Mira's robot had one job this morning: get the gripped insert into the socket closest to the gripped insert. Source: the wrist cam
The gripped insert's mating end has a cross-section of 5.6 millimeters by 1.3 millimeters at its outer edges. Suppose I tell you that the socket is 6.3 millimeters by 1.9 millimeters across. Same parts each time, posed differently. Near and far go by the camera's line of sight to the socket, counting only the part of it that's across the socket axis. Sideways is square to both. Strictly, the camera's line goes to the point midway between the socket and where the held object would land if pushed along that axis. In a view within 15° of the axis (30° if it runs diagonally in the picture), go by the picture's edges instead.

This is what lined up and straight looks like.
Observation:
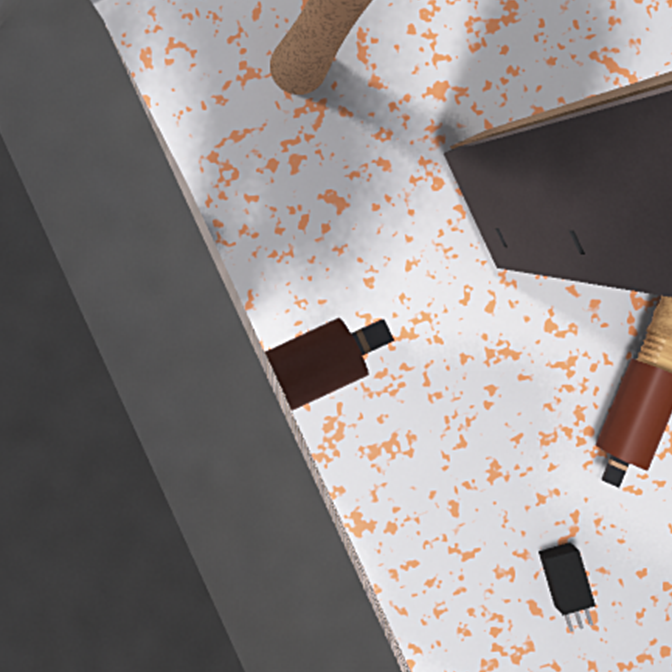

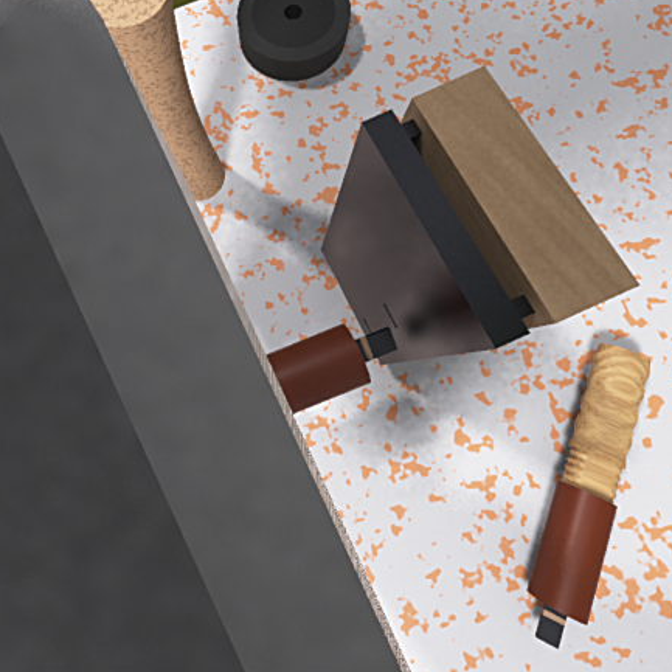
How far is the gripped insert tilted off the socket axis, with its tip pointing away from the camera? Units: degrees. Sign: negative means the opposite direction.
0
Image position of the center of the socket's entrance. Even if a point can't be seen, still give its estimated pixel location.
(390, 315)
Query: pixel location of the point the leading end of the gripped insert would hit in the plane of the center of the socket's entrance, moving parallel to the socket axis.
(400, 334)
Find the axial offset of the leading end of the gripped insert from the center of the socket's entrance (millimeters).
1.8 mm

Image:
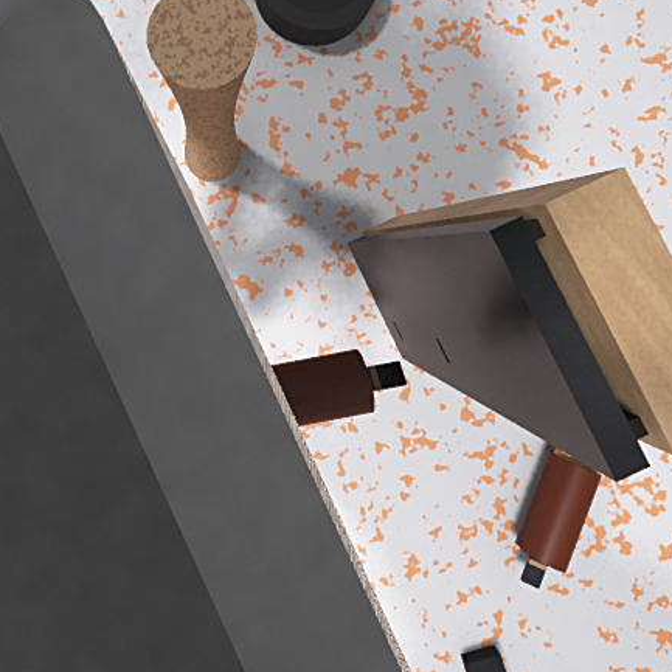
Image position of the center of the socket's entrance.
(442, 350)
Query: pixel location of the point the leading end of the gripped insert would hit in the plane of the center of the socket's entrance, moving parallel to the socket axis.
(446, 352)
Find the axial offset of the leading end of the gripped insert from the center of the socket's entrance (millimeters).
11.2 mm

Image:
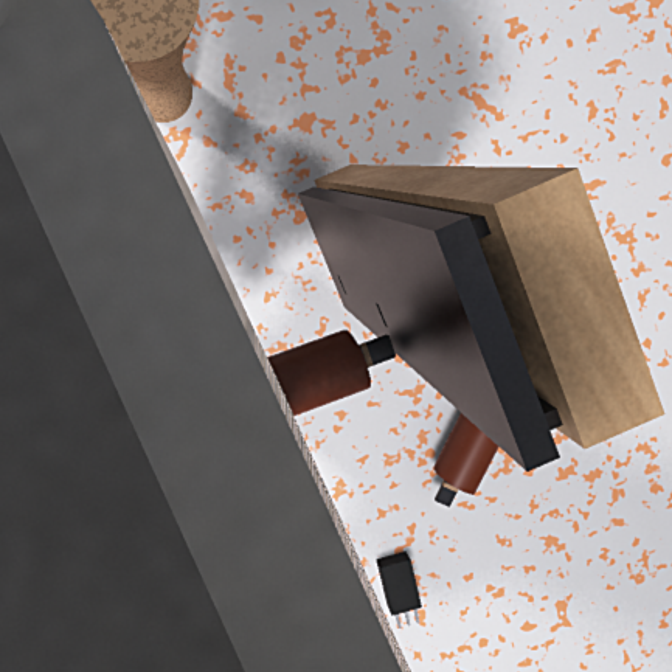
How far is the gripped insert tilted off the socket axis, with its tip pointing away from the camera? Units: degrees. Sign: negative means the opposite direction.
+6
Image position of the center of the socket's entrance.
(381, 315)
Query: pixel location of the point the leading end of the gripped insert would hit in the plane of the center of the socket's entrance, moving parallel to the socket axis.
(393, 344)
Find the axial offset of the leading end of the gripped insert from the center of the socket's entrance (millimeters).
0.4 mm

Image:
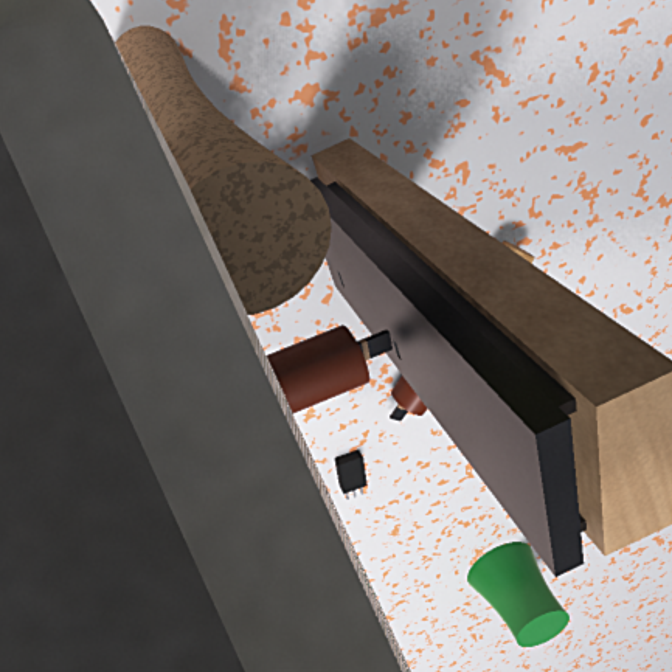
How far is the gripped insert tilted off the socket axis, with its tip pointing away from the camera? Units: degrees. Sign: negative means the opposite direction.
+6
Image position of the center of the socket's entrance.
(397, 349)
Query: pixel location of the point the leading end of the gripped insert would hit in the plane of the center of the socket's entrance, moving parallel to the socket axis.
(393, 337)
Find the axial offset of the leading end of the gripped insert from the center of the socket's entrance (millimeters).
1.0 mm

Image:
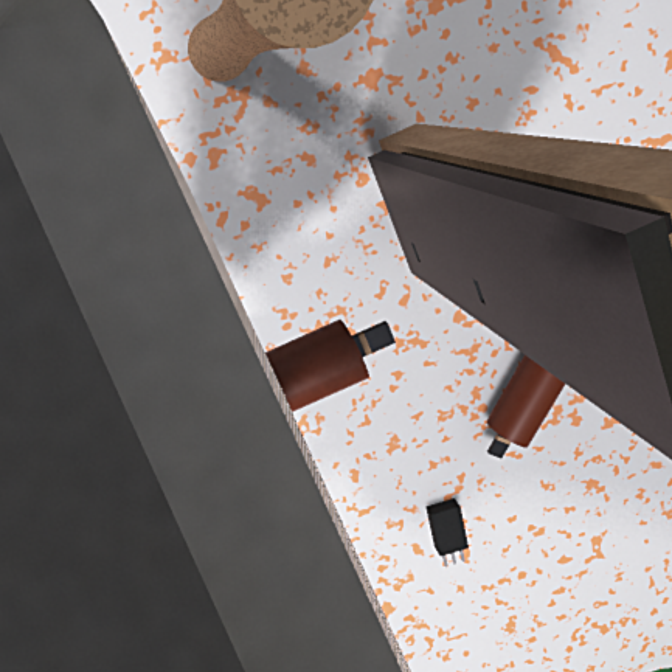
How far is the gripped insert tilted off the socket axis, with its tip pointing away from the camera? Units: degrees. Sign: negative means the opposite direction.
0
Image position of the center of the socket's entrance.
(479, 291)
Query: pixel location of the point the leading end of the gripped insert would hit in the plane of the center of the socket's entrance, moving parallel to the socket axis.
(479, 292)
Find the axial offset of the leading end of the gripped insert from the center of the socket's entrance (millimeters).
22.5 mm
